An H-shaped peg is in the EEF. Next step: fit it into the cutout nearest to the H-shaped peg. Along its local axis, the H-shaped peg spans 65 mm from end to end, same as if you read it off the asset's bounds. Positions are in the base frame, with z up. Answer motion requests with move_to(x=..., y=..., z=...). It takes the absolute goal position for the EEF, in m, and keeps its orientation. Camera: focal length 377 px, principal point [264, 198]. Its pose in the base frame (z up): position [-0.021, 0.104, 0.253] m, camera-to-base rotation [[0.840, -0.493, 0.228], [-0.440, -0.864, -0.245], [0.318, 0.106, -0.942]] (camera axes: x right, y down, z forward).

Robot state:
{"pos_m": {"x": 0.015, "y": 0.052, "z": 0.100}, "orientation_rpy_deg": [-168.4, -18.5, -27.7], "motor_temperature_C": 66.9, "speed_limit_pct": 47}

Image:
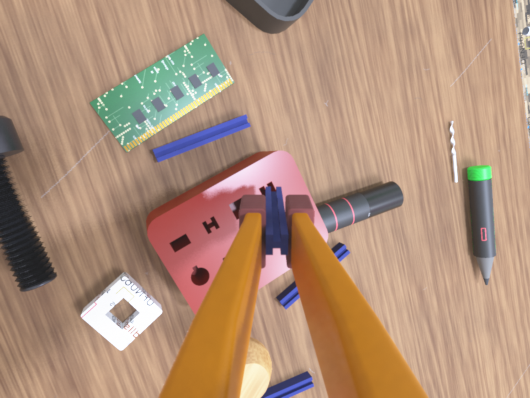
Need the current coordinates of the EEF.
{"x": 0.015, "y": 0.052, "z": 0.100}
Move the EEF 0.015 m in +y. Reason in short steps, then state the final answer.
Now at {"x": 0.015, "y": 0.052, "z": 0.100}
Move by {"x": 0.000, "y": 0.015, "z": 0.000}
x: 0.015 + 0.000 = 0.015
y: 0.052 + 0.015 = 0.067
z: 0.100 + 0.000 = 0.100
Answer: move_to(x=0.015, y=0.067, z=0.100)
